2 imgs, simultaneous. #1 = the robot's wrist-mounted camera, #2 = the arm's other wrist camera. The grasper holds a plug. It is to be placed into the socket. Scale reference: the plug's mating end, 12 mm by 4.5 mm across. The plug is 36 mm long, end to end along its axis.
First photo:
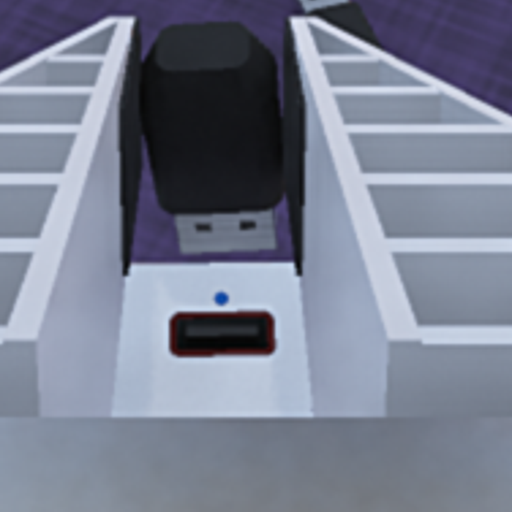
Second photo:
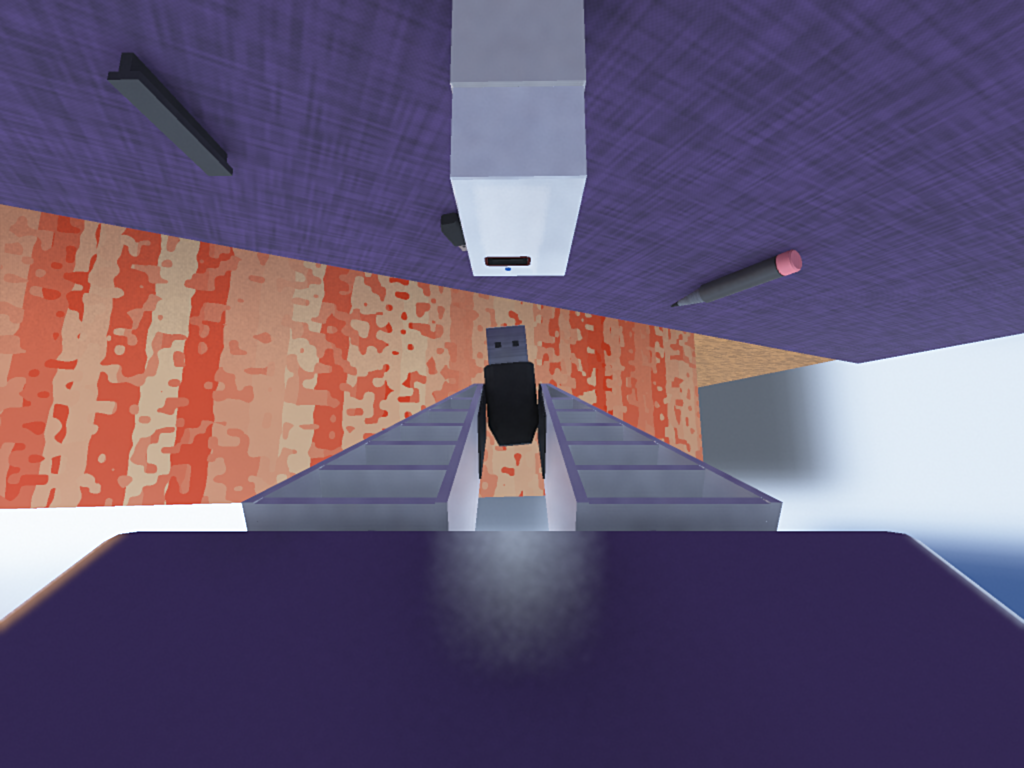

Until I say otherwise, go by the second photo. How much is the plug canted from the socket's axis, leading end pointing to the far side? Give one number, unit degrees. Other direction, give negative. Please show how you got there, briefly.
If it were straight, the plug would be seen about 73° from end-on
It's seen about 73° from end-on
Its rear end leans 73 - 73 = 0°
Final answer: 0
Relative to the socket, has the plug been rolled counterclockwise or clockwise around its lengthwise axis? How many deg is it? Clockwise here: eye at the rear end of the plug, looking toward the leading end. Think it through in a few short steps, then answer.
Across its leading end, its midline runs from (485, 329) to (524, 326)
Matched to the socket, that would run from (485, 330) to (524, 326)
So it's rolled about 1° clockwise
Final answer: clockwise, 1°
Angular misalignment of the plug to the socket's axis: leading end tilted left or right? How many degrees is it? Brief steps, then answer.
Leading end at (505, 328)
30 mm back along its center line: (513, 425)
If it were straight, that would be at (505, 425)
The difference has a component of 8.7 px right
At about 3.38 px/mm, that's 8.7 / 3.38 = 2.6 mm
Its rear end leans asin(2.6 / 30) = 5° that way, so its leading end points left
Final answer: left, 5°
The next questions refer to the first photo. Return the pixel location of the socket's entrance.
(222, 333)
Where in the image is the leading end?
(229, 237)
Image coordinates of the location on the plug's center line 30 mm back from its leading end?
(207, 81)
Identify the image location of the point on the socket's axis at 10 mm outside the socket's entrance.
(222, 294)
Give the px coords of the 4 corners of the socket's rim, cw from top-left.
(176, 318), (267, 316), (269, 349), (176, 351)
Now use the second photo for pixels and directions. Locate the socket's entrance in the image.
(507, 261)
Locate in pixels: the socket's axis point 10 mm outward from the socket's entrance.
(507, 291)
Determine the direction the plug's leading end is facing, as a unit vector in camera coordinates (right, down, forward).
[-0.09, -0.98, 0.18]
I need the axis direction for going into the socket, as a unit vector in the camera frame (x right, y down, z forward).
[0.00, -0.98, 0.19]
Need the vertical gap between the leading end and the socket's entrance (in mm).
21.4 mm
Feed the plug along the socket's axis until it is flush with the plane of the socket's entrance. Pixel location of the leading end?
(505, 263)
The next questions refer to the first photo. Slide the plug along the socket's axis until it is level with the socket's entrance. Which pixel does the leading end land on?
(227, 324)
